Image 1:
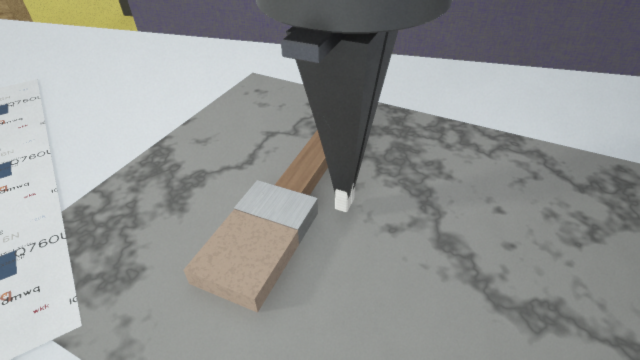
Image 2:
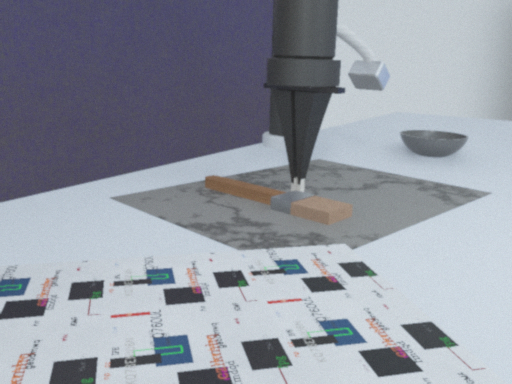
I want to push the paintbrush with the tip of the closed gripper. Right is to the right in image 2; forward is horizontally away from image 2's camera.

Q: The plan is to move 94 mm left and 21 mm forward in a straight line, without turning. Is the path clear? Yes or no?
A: No
